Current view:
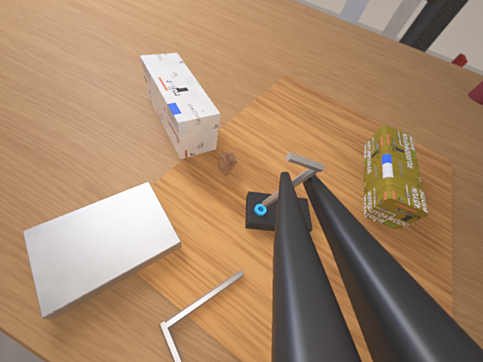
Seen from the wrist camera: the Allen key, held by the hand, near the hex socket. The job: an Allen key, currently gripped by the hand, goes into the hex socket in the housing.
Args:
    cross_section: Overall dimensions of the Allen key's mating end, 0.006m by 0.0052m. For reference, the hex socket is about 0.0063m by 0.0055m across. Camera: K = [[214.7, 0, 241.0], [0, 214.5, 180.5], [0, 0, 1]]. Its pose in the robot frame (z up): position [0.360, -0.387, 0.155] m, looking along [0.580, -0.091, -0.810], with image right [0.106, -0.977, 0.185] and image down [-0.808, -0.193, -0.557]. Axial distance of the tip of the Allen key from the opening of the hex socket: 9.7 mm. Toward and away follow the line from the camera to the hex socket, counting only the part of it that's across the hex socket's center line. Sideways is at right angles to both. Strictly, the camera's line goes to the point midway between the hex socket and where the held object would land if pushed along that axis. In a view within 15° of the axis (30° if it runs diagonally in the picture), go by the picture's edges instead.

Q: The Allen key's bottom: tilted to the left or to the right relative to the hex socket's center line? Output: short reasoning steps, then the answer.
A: Bottom at x=264, y=204
50 mm back along its center line: x=300, y=179
If it were straight, that would be at x=283, y=171
The difference has a component of 18.8 px to the right
At about 1.41 px/mm, that's 18.8 / 1.41 = 13.3 mm
Its rear end leans asin(13.3 / 50) = 15° that way, so its bottom points to the left
Answer: Left
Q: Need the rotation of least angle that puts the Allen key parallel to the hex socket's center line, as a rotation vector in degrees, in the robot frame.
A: [-16, 2, 0]
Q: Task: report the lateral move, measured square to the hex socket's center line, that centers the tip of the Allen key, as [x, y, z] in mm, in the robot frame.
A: [-0.1, 0.8, 0.0]
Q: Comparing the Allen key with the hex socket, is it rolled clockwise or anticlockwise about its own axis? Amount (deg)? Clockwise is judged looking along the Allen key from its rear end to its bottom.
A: Can't tell exactly from this view: somewhere between 16° clockwise and 27° anticlockwise. I'd look again from closer, or from another side.
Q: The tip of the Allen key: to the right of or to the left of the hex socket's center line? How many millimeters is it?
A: Right, 0.7 mm
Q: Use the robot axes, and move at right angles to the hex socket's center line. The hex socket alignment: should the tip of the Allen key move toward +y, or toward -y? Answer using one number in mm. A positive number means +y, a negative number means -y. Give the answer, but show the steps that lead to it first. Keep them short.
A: Move to the right ≈ -0.7 mm, along [-0.39, -0.92, 0.00]
Move away from the viewer ≈ -0.4 mm, along [0.92, -0.39, 0.00]
y: -0.7 × -0.92 + -0.4 × -0.39 = 0.8 mm
Answer: 0.8
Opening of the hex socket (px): x=260, y=209
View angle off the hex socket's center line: 31°
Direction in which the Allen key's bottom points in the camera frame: [-0.44, 0.45, 0.78]
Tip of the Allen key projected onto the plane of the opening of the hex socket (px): x=261, y=209
